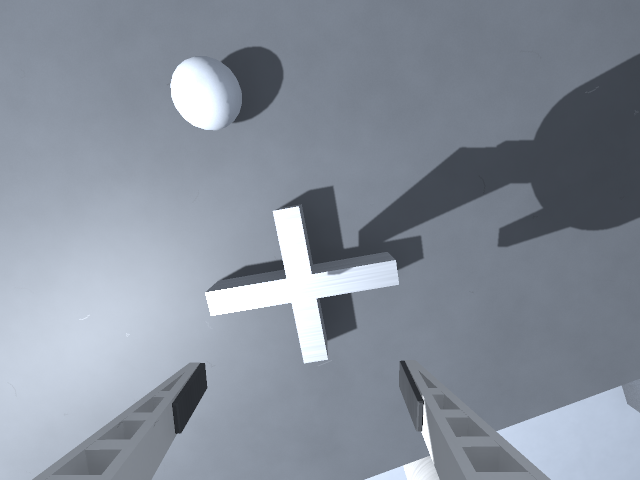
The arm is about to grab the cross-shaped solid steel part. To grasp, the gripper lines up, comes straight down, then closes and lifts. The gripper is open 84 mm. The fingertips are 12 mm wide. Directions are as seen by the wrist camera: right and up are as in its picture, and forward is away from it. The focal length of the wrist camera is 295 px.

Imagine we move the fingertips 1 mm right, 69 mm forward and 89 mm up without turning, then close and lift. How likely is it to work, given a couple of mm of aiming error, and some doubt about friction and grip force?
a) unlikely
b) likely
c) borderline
a

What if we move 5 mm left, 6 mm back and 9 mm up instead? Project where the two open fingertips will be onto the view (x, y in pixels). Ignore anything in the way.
(188, 359) and (390, 357)

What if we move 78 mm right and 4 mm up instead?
(384, 365) and (577, 363)

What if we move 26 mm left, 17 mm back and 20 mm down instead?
(121, 447) and (341, 445)

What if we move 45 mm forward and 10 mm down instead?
(236, 356) and (378, 355)

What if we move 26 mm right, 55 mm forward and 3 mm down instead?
(281, 339) and (416, 337)

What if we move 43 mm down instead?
(206, 472) and (398, 471)

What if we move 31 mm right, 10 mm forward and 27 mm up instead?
(279, 308) and (459, 306)
